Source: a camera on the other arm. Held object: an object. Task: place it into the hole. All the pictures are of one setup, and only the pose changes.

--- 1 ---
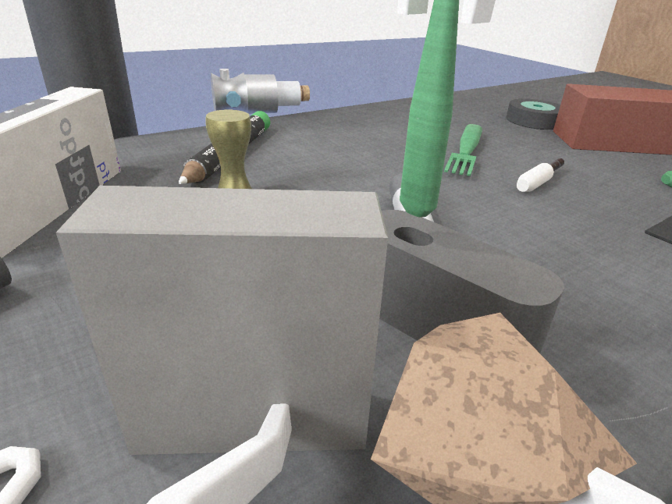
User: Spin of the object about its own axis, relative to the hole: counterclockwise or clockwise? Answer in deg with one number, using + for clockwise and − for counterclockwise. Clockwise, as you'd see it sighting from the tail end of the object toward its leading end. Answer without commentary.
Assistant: 0
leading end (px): (416, 212)
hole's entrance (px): (413, 236)
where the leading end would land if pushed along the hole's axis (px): (413, 236)

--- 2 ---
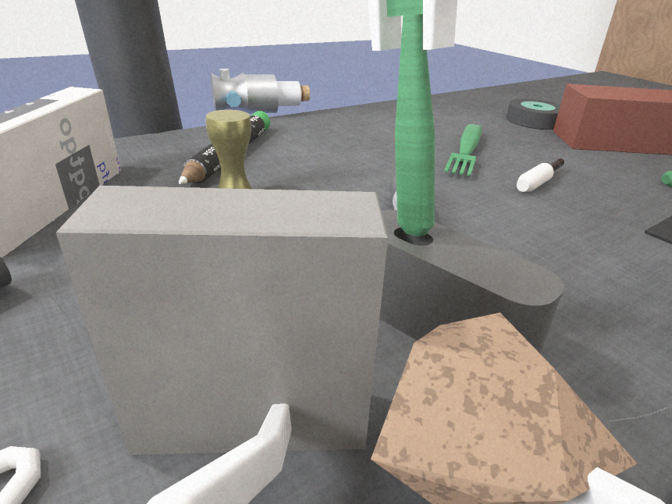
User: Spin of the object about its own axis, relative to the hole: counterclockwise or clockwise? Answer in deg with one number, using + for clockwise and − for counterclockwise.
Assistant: -4
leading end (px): (416, 232)
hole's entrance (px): (413, 236)
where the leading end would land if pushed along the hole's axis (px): (415, 234)

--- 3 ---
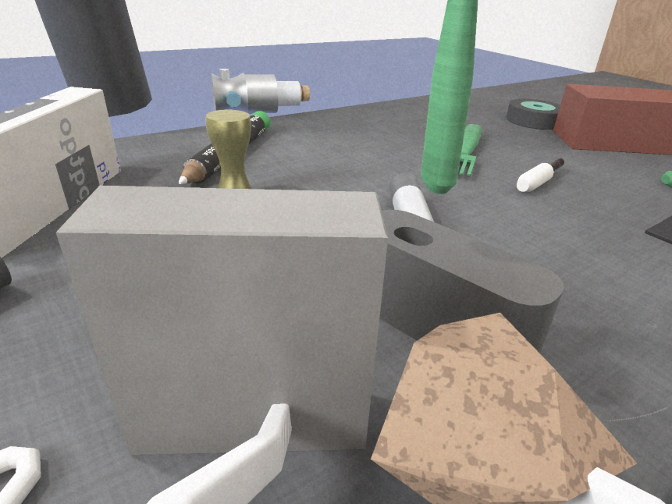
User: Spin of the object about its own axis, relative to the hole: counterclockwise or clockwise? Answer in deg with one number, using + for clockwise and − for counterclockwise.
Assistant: 25
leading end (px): (436, 189)
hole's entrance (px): (413, 236)
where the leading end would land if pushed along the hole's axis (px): (428, 242)

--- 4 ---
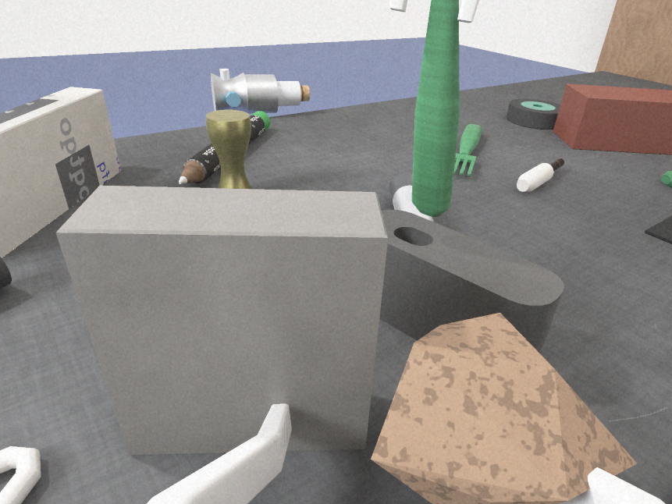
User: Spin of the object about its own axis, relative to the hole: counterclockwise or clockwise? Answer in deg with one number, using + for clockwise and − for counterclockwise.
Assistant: -4
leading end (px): (430, 211)
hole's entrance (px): (413, 236)
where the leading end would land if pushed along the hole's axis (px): (426, 239)

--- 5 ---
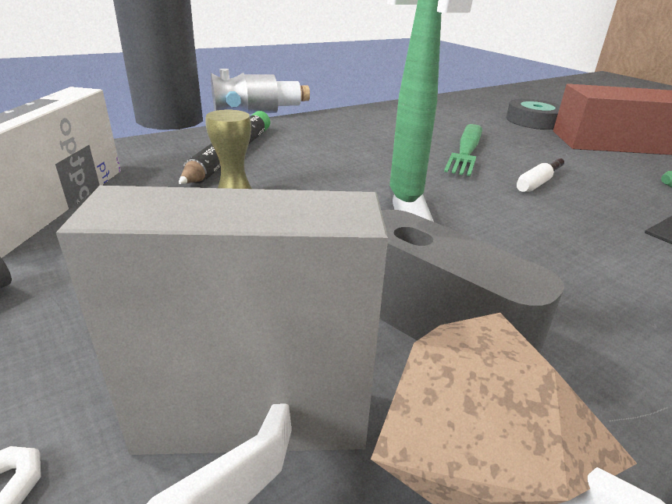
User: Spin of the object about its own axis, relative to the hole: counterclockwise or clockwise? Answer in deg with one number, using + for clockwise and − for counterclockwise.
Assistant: 11
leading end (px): (405, 197)
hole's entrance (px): (413, 236)
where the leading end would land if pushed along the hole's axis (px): (402, 224)

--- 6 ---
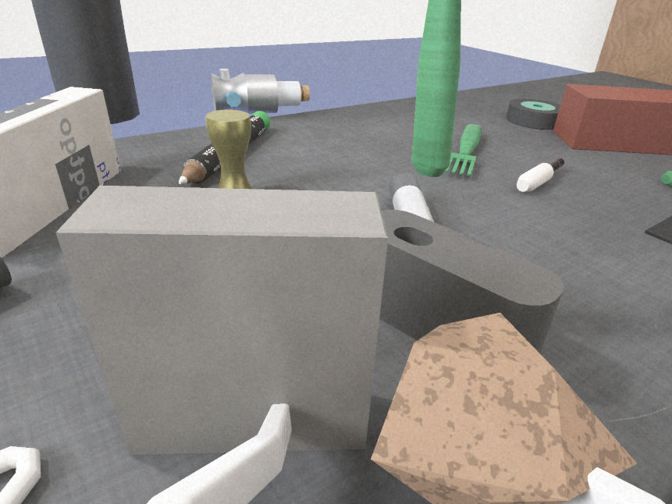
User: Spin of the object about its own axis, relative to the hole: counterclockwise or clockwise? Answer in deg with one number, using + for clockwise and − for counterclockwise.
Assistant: 8
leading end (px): (429, 173)
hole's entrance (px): (413, 236)
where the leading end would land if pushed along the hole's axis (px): (420, 231)

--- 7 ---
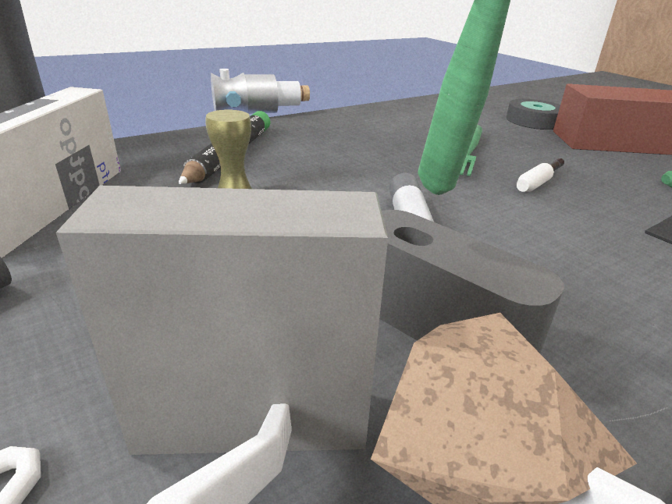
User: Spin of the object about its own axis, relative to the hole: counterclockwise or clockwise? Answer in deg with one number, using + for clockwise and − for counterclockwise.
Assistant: 7
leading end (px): (433, 187)
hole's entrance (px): (413, 236)
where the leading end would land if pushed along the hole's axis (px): (425, 241)
